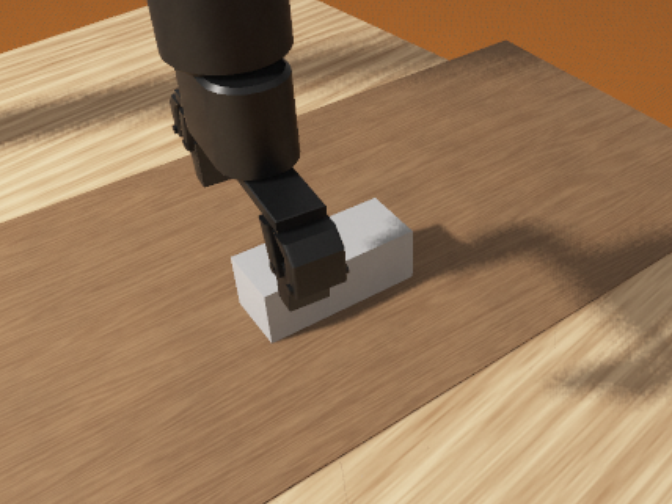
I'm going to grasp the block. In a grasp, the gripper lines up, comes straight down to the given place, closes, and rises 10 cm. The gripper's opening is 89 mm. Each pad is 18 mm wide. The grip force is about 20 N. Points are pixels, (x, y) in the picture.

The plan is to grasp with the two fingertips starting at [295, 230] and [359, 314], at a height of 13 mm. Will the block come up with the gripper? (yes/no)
yes
